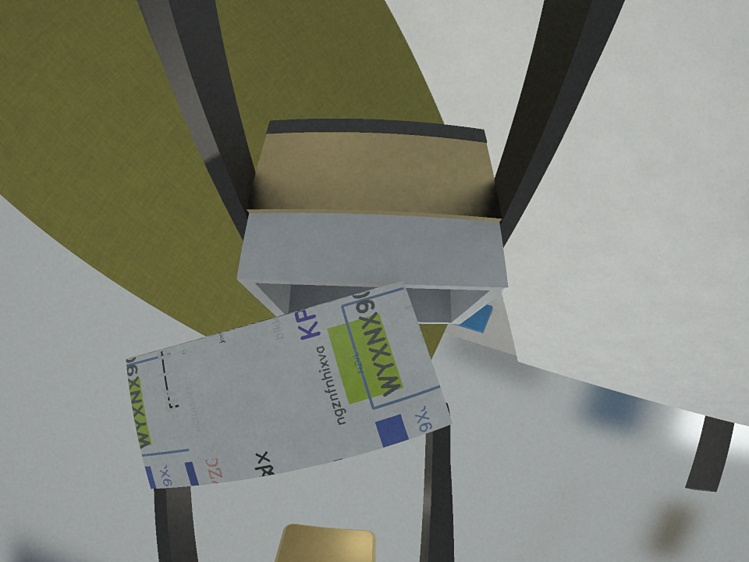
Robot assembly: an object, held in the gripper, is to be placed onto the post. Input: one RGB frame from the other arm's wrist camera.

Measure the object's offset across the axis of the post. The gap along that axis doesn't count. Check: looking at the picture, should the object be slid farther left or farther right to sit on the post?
Farther right
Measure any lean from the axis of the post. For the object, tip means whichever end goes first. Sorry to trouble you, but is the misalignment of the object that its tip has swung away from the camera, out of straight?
Yes
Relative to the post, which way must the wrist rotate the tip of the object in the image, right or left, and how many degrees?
Right, 18 degrees
